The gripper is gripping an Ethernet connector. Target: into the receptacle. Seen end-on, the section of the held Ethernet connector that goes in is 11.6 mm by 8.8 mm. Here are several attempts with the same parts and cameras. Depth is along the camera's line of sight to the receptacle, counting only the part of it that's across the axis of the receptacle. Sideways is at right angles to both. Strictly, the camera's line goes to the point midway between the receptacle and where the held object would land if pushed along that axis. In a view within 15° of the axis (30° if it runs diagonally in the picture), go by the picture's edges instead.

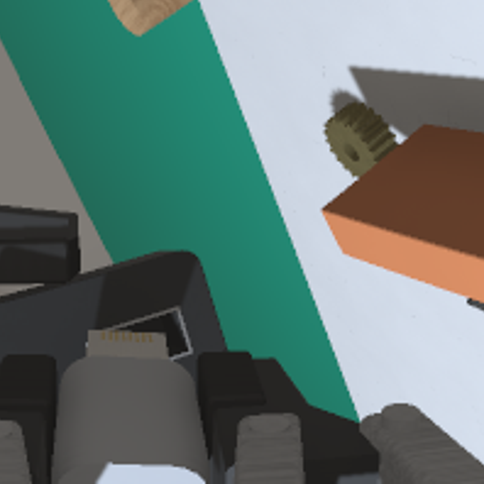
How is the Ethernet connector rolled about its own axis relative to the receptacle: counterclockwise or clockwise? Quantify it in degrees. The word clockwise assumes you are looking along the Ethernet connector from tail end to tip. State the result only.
Clockwise, 19°
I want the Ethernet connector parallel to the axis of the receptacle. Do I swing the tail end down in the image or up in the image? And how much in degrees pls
Up, 19°
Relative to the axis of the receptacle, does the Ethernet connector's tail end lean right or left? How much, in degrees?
Left, 8°
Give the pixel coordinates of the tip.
(125, 350)
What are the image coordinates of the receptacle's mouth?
(146, 342)
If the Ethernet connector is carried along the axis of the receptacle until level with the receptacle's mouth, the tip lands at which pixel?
(122, 349)

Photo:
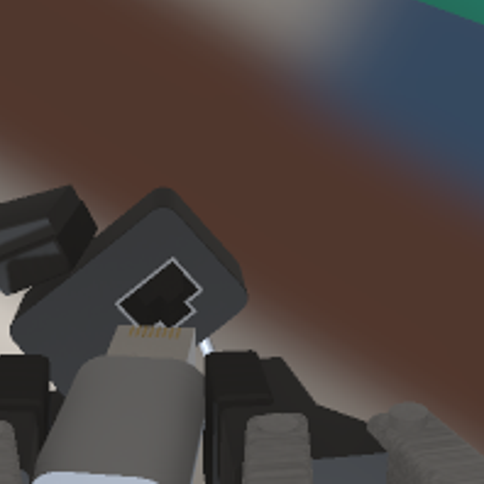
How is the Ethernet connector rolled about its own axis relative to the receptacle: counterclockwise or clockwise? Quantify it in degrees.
Clockwise, 40°
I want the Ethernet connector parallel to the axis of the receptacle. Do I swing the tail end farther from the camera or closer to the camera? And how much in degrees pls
Closer, 7°
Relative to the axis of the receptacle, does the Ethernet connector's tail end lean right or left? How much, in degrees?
Left, 7°
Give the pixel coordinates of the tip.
(157, 345)
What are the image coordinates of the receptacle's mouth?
(158, 297)
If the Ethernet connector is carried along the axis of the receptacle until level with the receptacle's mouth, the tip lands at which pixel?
(157, 308)

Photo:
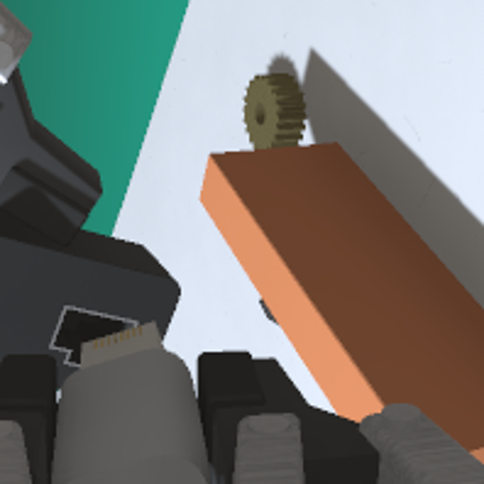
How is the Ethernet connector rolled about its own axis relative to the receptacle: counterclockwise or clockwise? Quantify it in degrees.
Counterclockwise, 39°
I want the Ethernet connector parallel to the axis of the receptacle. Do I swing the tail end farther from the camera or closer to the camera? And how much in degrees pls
Farther, 10°
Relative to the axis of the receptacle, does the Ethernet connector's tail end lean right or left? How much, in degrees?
Left, 12°
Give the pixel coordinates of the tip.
(125, 350)
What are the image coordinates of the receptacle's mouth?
(94, 334)
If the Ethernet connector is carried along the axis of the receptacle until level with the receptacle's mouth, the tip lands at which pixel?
(108, 326)

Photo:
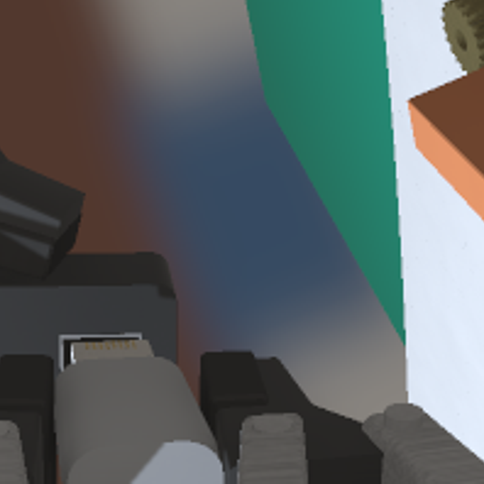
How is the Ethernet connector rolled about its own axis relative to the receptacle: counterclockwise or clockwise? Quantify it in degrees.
0°
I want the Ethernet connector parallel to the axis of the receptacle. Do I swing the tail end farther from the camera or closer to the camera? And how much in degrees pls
Farther, 4°
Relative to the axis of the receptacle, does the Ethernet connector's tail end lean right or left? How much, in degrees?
Right, 4°
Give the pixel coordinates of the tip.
(109, 360)
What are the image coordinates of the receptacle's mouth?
(101, 357)
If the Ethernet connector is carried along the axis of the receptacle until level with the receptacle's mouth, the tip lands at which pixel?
(108, 347)

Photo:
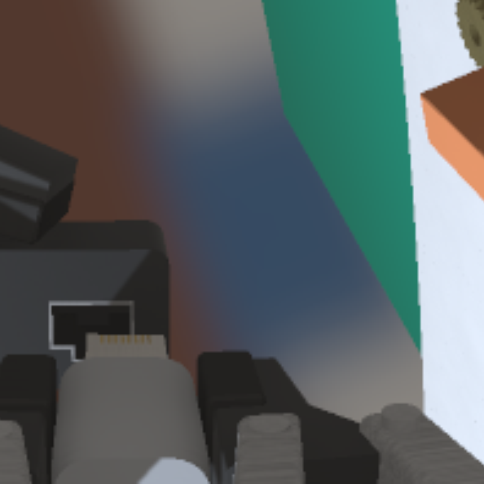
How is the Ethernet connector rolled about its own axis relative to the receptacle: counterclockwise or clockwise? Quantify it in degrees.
Clockwise, 2°
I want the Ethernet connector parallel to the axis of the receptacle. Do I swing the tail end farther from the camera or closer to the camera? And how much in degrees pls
0°
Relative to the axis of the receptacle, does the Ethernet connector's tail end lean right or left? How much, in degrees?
0°
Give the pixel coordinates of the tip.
(125, 353)
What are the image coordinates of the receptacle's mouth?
(91, 325)
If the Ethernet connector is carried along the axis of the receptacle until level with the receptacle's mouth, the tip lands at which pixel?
(125, 350)

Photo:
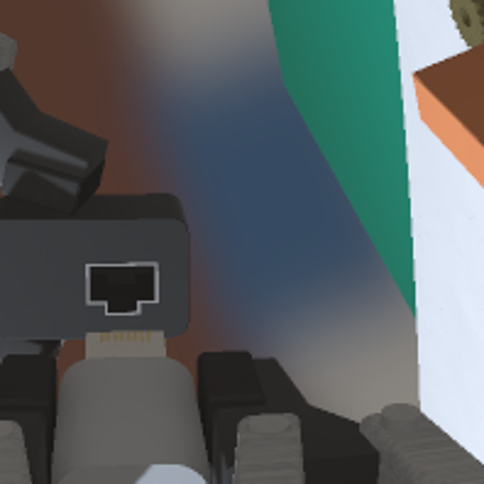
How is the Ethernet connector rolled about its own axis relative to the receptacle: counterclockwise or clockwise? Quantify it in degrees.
0°
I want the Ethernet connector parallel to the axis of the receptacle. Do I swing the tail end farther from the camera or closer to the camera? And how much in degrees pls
0°
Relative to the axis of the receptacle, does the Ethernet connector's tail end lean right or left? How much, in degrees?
0°
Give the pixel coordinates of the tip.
(125, 350)
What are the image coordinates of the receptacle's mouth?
(122, 283)
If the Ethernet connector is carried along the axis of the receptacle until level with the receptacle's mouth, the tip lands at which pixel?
(122, 283)

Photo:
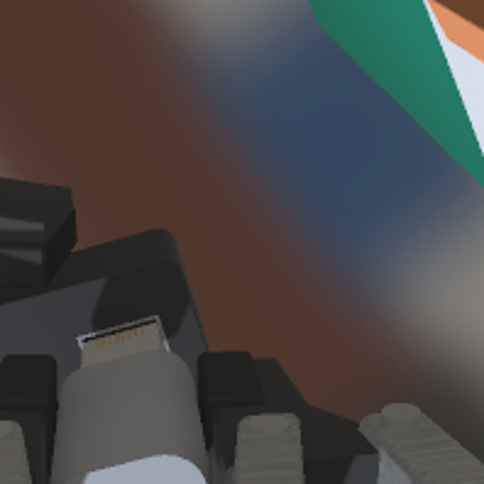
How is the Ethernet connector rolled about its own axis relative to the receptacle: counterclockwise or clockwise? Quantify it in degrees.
0°
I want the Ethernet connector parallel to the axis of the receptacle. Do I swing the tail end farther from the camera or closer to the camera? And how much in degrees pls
0°
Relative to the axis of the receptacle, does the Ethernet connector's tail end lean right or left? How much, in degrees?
0°
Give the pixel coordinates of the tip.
(125, 350)
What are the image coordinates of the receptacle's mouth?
(124, 348)
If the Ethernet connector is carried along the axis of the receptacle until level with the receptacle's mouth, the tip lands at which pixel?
(125, 347)
